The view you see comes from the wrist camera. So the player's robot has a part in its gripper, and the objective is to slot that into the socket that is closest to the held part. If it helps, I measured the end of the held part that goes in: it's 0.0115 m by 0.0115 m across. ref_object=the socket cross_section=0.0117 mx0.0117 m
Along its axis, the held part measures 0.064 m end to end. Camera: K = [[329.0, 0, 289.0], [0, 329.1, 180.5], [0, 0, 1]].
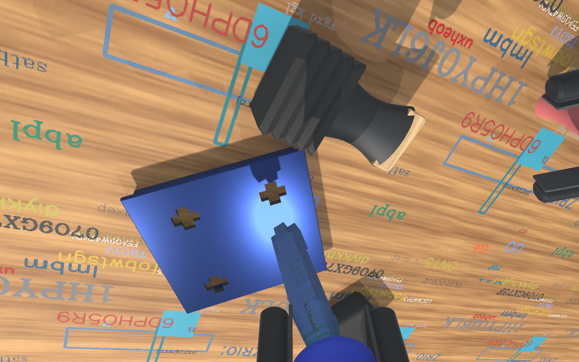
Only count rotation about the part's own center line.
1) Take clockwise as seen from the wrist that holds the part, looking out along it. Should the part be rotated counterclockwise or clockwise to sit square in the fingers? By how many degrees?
31° clockwise
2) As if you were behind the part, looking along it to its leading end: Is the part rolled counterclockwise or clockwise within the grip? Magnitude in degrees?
31° counterclockwise
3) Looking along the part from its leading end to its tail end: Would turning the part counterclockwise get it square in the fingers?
yes
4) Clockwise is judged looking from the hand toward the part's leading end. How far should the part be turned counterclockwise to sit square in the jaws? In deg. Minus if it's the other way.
-31
